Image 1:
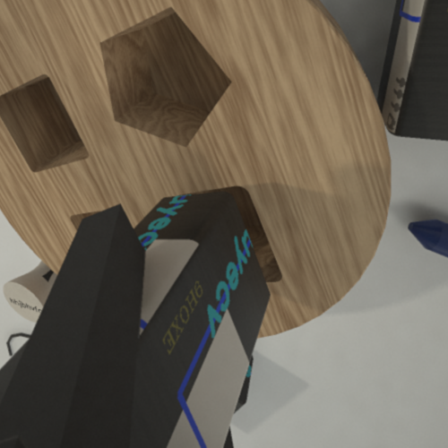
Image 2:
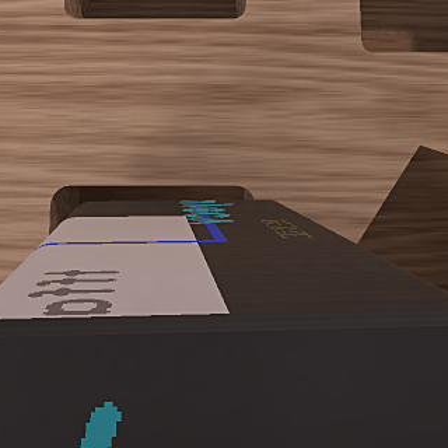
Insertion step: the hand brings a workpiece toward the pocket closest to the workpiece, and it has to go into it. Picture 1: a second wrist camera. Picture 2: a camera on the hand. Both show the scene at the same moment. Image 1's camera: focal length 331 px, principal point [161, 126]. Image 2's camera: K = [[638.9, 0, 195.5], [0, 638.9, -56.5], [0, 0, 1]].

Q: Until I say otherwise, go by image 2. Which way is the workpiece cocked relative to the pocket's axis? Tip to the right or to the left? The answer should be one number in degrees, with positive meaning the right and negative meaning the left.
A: -3
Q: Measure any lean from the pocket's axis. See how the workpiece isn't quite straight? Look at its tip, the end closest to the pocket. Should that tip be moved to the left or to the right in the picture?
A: Right
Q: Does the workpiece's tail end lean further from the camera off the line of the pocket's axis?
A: No
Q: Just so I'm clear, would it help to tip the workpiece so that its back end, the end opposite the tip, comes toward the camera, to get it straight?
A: No
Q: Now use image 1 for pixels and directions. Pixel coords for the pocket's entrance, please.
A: [226, 238]
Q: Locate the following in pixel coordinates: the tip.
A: [213, 245]
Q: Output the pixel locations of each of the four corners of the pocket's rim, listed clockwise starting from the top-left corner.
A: [170, 196], [245, 184], [285, 282], [210, 282]
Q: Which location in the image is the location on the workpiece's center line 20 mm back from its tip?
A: [188, 289]
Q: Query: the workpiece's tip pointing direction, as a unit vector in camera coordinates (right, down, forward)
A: [0.50, -0.35, 0.79]
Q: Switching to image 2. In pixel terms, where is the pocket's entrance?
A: [152, 264]
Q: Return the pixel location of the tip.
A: [179, 282]
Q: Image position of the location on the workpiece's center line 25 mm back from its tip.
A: [187, 320]
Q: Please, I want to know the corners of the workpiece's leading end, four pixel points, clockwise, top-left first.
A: [76, 205], [280, 203], [286, 363], [69, 369]
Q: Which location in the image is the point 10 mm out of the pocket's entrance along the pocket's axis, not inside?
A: [148, 280]
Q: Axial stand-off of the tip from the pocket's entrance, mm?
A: 10.6 mm
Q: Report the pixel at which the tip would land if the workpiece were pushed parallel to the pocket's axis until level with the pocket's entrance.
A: [180, 265]
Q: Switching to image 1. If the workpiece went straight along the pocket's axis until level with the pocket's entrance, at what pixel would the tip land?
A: [221, 225]
